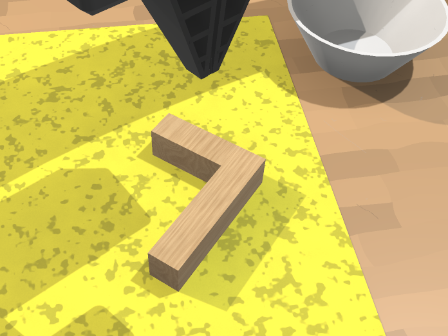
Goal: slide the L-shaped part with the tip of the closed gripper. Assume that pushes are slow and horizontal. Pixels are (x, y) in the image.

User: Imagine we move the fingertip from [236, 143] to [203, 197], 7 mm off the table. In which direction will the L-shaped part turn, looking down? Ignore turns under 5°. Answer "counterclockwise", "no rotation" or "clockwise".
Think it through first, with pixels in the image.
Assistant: In the image, it goes mostly down.
The center of mass is at [203, 190]. Projected to the push's height, it's at [203, 195].
The push's line passes through the center of mass.
Pushing down, through the center of mass, slides it with almost no turn.
Answer: no rotation
